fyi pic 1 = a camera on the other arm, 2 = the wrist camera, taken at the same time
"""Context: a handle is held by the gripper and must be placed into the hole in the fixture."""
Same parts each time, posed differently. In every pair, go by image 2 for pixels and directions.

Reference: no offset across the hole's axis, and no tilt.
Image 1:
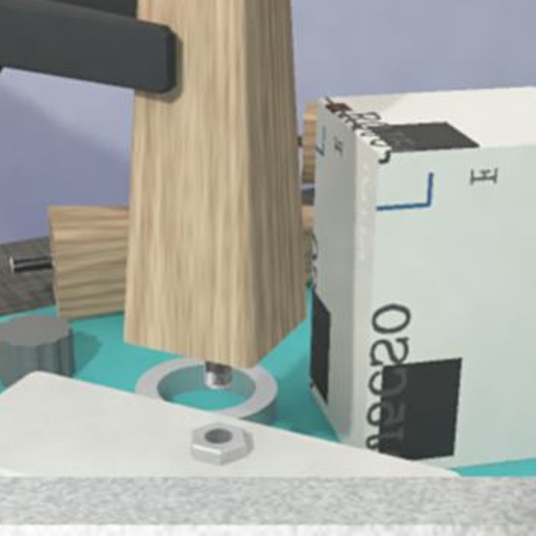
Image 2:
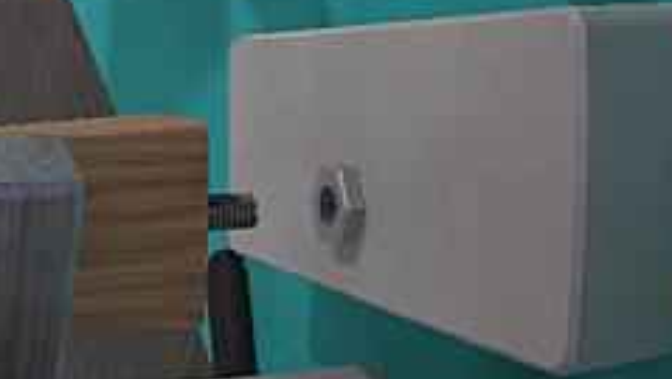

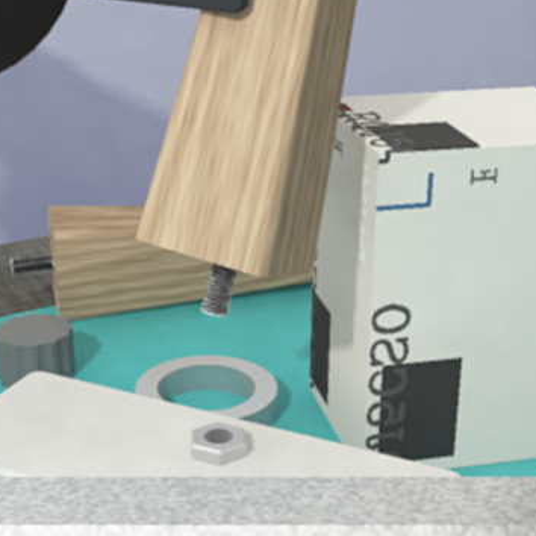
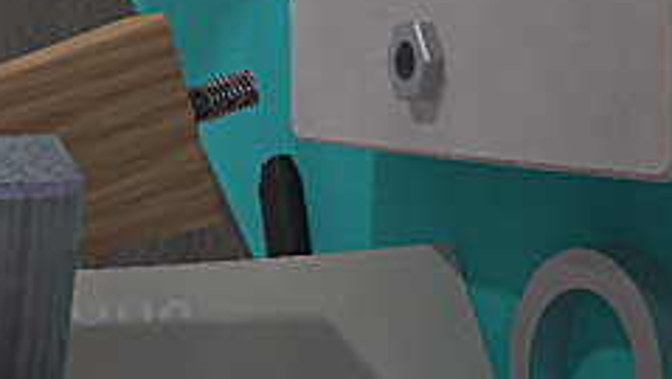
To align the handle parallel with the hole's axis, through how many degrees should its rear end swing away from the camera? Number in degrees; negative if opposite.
-6.4

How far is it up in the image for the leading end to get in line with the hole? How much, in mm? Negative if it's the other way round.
3
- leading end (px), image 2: (252, 86)
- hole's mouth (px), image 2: (405, 61)
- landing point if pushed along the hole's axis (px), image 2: (413, 80)

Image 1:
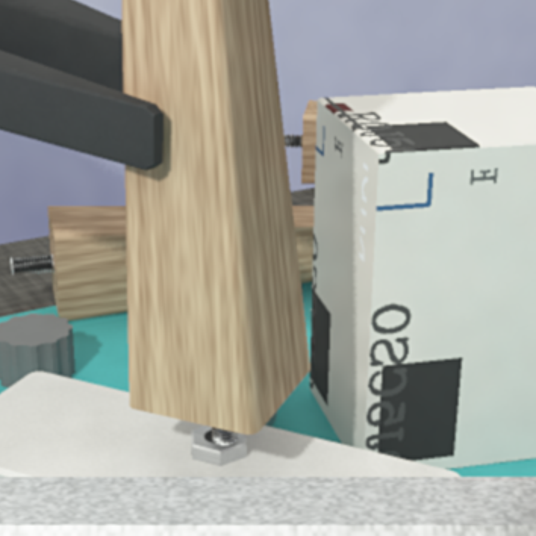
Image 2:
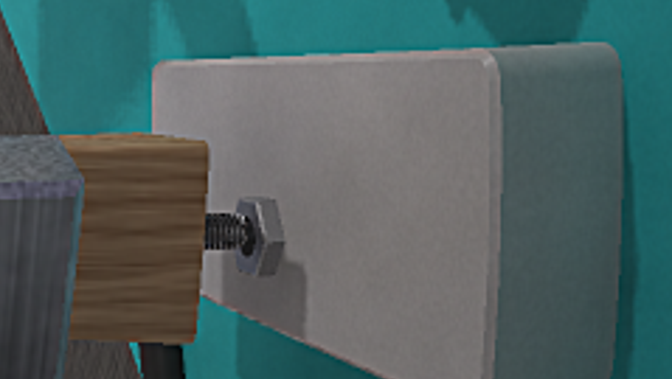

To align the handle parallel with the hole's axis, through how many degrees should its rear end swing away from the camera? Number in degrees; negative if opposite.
2.0

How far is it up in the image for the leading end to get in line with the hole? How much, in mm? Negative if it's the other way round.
-1
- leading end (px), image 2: (239, 231)
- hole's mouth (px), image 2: (246, 237)
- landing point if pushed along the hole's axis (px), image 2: (241, 231)

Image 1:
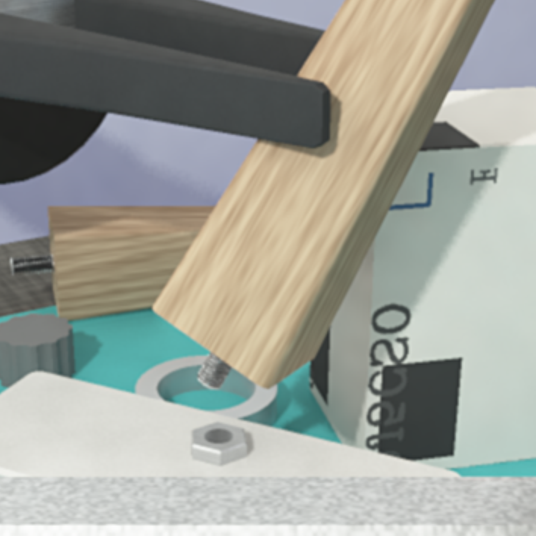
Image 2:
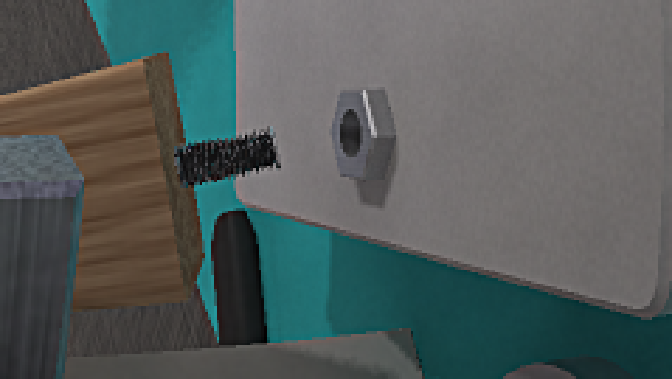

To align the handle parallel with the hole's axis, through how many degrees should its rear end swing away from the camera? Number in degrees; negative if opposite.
-25.4

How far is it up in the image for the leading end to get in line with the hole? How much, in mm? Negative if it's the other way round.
1
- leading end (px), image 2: (277, 147)
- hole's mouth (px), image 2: (350, 134)
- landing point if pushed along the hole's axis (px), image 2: (360, 143)

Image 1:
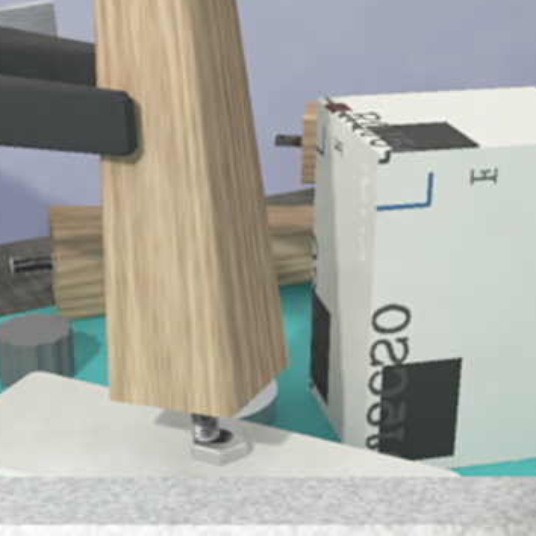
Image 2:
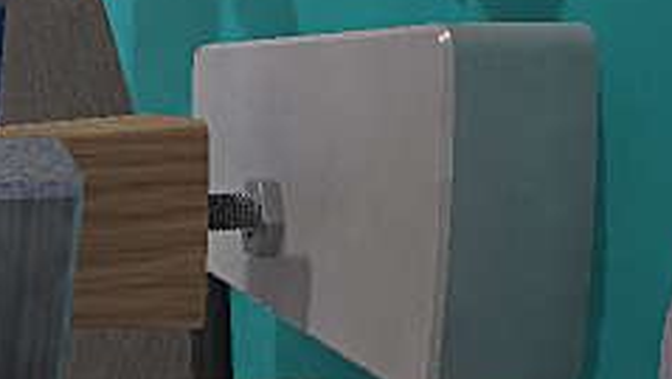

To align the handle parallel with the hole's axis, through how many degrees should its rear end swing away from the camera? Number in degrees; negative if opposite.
5.2

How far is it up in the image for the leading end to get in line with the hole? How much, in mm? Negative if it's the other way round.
-1
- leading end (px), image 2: (252, 210)
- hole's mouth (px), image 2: (250, 217)
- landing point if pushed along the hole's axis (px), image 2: (255, 210)
